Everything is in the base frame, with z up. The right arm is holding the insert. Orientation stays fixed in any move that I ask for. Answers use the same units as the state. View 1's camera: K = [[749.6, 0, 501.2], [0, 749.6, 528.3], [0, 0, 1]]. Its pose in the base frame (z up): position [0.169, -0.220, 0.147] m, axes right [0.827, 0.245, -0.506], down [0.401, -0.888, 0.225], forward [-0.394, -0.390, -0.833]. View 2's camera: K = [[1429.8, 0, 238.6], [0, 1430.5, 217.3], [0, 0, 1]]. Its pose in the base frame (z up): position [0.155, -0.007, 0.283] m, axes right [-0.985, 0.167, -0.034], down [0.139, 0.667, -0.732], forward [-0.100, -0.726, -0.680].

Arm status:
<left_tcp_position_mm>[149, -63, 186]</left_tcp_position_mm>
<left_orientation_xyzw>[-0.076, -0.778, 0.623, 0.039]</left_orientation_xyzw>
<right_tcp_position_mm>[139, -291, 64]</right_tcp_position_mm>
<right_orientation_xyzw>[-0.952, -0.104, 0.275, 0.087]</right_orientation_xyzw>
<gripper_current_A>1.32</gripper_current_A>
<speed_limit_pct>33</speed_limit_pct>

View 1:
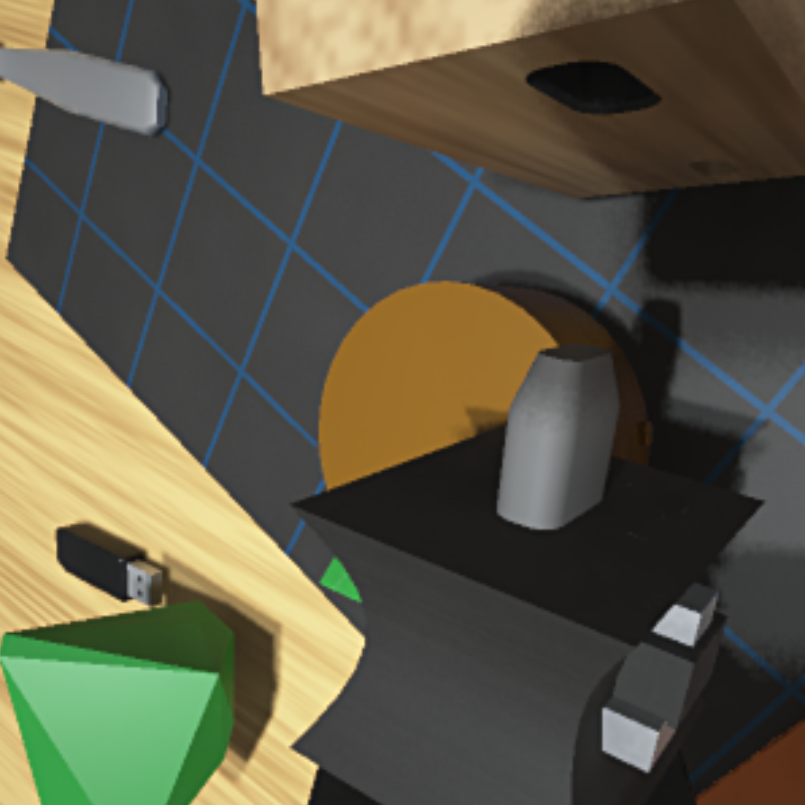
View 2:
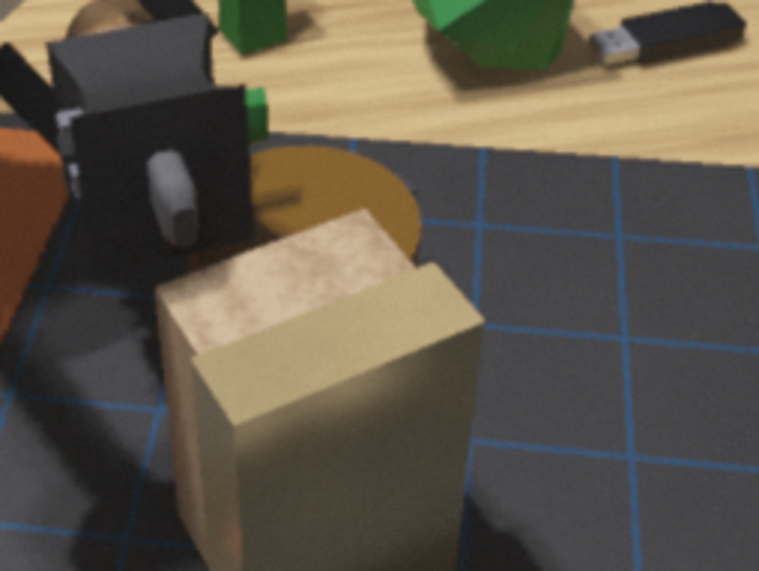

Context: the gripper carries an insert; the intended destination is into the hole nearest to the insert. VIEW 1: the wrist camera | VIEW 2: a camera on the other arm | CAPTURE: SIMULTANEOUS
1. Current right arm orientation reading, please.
[-0.952, -0.104, 0.275, 0.087]
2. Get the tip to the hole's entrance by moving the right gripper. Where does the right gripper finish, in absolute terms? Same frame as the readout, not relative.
[132, -266, 61]
